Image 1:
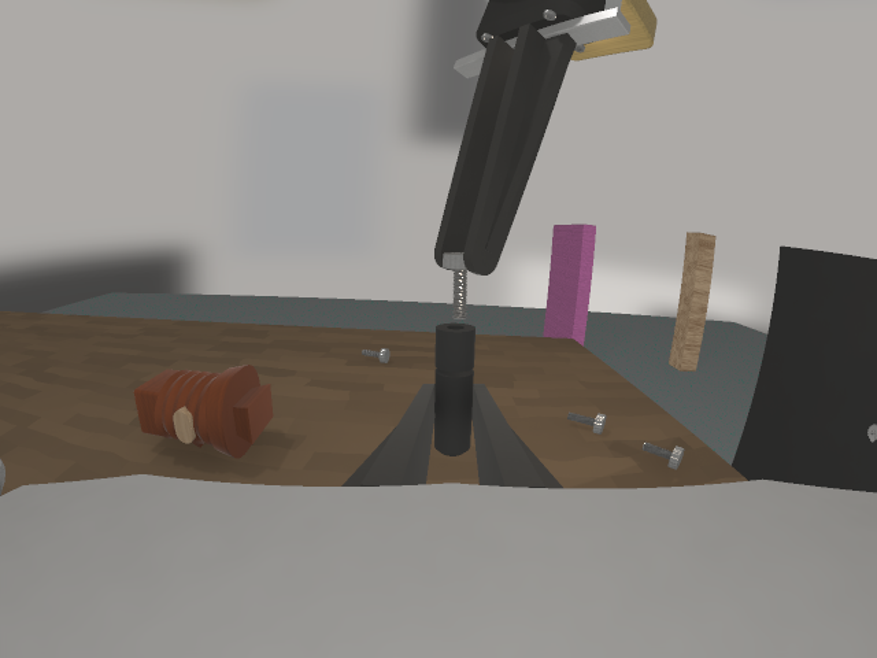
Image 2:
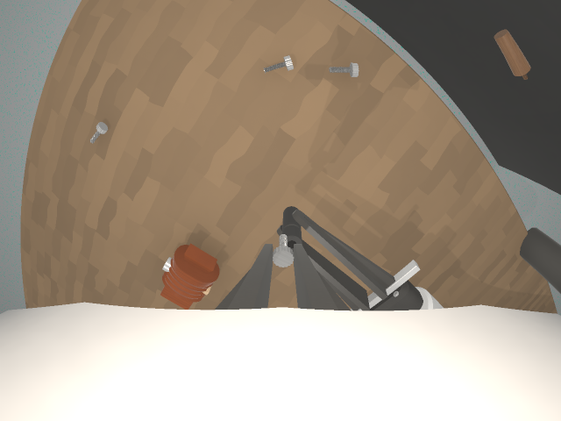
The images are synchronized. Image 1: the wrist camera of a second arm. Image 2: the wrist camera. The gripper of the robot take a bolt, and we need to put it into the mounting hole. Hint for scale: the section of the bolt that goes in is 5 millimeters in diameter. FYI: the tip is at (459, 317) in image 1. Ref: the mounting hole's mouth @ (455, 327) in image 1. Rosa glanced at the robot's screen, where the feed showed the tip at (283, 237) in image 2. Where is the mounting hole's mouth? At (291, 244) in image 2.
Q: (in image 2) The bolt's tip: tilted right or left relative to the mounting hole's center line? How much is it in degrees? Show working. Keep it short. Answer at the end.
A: Tip at (283, 237)
20 mm back along its center line: (283, 256)
If it were straight, that would be at (282, 255)
The difference has a component of 0.8 px right
At about 1.79 px/mm, that's 0.8 / 1.79 = 0.4 mm
Its rear end leans asin(0.4 / 20) = 1° that way, so its tip points left
Answer: 1° left

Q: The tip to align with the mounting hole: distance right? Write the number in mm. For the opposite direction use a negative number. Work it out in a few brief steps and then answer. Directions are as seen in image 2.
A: Tip at (283, 237), mounting hole at (291, 244)
Gap along the axis ≈ 1.6 mm
Pushed straight in, it lands at (283, 235)
Its miss has a component of 8.6 px left
Scale that way ≈ 1.57 px/mm
Offset = 8.6 / 1.57 = 5.5 mm
Answer: 5.5

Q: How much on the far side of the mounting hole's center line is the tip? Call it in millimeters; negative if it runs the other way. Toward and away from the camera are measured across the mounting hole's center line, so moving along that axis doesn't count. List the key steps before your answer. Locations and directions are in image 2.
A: Image 2: tip at (283, 237), mounting hole at (291, 244)
Image 1: tip at (459, 317), mounting hole at (455, 327)
Let g be the gap along the axis, d the offset away from image 2's camera, and s the offset to the right in image 2
s ≈ -5.4 mm
In image 2 it looks -4.6 mm out along the axis: 0.54 g + 0.84 d + 0.03 s = -4.6
In image 1 it looks 3.4 mm out along the axis: 0.97 g - 0.14 d - 0.17 s = 3.4
Solving: g = 1.6 mm, d = -6.3 mm
Answer: -6.3
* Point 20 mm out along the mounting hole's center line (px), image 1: (456, 267)
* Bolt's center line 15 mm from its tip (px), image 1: (460, 275)
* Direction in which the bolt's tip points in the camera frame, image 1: [-0.01, 0.96, 0.26]
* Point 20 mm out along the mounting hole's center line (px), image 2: (291, 263)
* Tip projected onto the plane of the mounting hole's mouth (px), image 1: (459, 322)

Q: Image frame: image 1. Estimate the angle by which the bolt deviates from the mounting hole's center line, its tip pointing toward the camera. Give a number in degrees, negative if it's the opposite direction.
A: -2
